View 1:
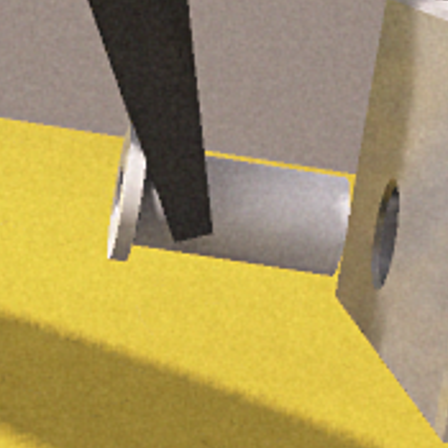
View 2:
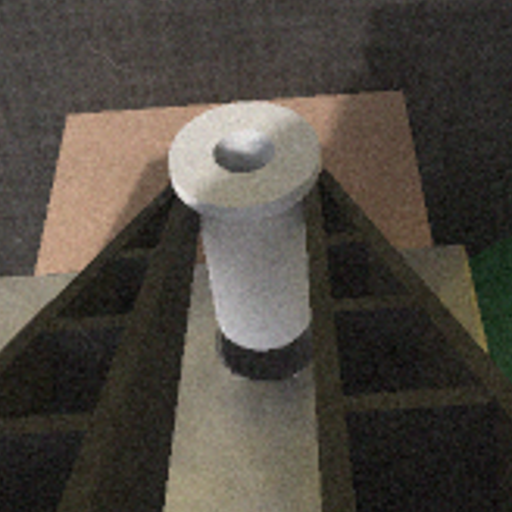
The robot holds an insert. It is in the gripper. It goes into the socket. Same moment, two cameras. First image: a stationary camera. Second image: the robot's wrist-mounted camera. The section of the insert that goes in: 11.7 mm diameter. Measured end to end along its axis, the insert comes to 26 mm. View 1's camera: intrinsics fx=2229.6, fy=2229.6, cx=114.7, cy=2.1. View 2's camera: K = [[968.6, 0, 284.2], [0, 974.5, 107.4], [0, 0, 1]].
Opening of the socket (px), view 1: [385, 234]
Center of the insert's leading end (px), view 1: [338, 226]
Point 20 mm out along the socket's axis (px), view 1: [217, 207]
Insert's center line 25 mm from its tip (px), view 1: [128, 193]
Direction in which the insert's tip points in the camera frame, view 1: [0.99, 0.16, 0.06]
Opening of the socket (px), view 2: [268, 337]
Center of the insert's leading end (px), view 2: [264, 309]
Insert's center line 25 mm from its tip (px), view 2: [244, 159]
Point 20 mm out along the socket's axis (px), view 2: [254, 228]
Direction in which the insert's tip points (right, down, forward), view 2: [0.07, 0.76, 0.65]
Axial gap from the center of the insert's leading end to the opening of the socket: 5.6 mm
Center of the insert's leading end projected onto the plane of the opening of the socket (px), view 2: [268, 337]
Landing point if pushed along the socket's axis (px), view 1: [385, 234]
